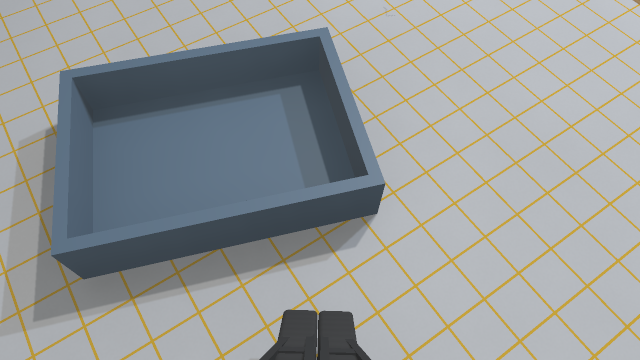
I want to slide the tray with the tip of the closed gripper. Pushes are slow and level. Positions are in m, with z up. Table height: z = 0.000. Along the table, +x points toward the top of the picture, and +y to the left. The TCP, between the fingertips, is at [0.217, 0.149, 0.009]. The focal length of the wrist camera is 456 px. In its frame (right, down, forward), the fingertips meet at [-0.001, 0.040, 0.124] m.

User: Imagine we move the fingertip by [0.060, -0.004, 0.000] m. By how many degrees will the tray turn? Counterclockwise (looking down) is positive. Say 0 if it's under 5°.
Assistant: 27

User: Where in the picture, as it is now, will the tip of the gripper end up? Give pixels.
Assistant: [331, 144]

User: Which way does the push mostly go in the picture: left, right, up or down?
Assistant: up
